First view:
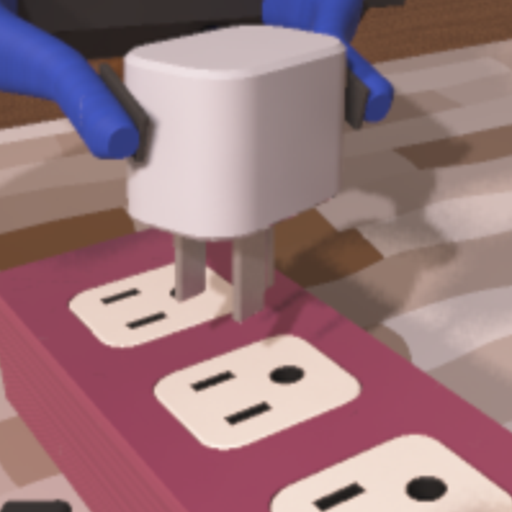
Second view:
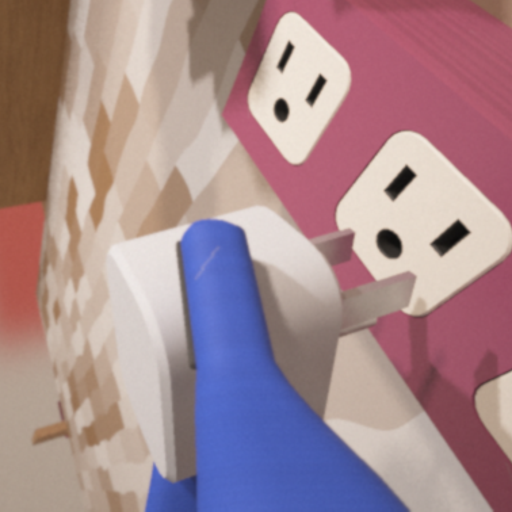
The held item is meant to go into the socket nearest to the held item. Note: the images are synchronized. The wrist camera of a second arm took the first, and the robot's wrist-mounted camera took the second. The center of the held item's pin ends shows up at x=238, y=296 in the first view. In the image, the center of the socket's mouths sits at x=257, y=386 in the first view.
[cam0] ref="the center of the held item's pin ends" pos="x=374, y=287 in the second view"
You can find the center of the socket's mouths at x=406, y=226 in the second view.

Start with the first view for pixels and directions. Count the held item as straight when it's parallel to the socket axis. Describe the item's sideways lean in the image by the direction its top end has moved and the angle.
Right, 5°

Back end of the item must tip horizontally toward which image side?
Left
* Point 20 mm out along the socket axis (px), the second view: x=318, y=247
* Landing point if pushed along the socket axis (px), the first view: x=245, y=361

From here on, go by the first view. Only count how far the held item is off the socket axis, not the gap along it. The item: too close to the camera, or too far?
Too far
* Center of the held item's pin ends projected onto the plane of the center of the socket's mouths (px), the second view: x=431, y=272

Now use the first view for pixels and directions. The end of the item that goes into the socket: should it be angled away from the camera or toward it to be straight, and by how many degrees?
Away from the camera, 3°

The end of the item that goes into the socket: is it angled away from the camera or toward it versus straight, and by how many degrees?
Toward the camera, 3°

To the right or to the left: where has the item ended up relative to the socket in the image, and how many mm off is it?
To the left, 2 mm

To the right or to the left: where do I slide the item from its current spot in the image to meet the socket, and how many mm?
To the right, 2 mm
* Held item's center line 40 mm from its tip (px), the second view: x=159, y=357
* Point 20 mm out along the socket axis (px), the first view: x=246, y=281

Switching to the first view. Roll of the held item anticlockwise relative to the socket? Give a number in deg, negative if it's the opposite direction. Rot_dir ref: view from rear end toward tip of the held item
23

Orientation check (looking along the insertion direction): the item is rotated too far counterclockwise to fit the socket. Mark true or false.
True
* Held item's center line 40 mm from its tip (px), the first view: x=239, y=70
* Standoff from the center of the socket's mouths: 13 mm

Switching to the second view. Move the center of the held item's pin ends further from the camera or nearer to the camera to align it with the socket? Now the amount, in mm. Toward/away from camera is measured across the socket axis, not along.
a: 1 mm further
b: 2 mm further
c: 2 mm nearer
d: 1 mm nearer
a

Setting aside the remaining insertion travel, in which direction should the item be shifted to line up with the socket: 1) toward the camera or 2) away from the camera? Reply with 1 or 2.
2
